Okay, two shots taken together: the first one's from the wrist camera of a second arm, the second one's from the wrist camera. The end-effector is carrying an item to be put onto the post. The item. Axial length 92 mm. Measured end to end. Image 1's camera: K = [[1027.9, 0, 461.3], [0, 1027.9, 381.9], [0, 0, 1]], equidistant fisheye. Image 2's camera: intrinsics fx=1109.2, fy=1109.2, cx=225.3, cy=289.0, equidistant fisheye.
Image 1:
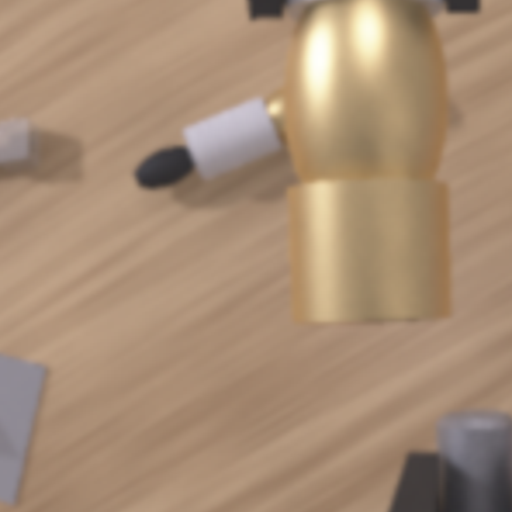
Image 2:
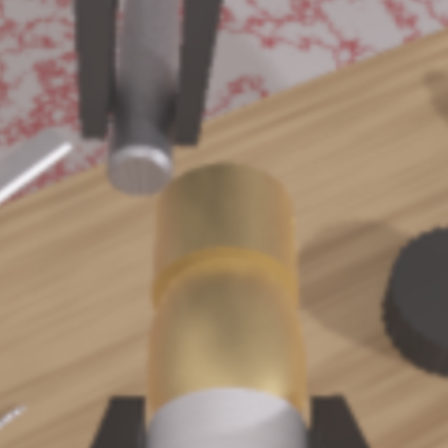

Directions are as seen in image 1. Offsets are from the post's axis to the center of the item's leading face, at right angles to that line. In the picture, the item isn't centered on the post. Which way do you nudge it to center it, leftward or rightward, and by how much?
Rightward, 13.2 mm

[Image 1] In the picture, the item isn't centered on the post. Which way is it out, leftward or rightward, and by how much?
Leftward, 13.2 mm

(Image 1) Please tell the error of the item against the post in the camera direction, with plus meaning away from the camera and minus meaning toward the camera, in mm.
-5.4 mm
